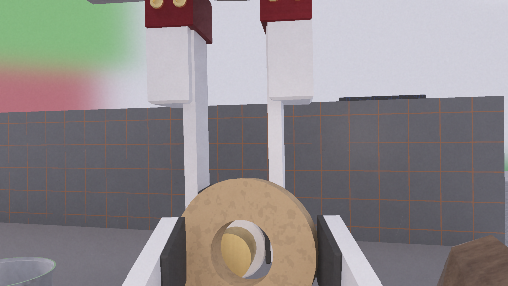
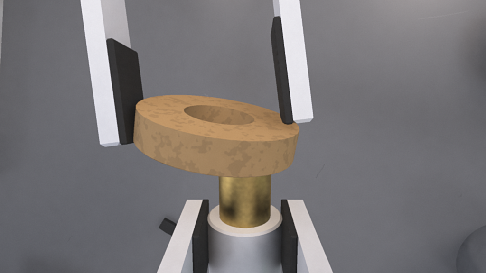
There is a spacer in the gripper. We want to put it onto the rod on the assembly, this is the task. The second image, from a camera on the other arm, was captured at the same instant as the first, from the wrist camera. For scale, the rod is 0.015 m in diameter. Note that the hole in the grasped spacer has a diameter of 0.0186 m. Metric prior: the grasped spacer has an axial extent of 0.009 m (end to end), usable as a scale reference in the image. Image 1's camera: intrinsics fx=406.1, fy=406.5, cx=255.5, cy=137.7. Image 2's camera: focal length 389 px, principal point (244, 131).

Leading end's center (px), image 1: (249, 247)
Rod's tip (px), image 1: (227, 257)
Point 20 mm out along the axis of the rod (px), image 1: (214, 272)
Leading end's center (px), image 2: (214, 145)
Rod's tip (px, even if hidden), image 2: (244, 161)
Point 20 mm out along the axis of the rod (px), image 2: (244, 91)
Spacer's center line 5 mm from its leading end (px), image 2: (217, 127)
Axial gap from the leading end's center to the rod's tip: 6.1 mm
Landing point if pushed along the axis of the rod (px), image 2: (215, 166)
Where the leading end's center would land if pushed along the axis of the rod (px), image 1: (252, 244)
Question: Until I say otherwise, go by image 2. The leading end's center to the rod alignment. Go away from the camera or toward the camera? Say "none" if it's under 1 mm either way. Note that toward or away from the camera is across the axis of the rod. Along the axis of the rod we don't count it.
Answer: Away
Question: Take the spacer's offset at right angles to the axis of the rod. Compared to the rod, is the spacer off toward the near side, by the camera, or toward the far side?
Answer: Toward the near side, 3.9 mm.
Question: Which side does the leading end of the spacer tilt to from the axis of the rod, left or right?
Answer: Left
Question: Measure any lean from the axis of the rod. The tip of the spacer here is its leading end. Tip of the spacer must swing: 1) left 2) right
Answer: 2
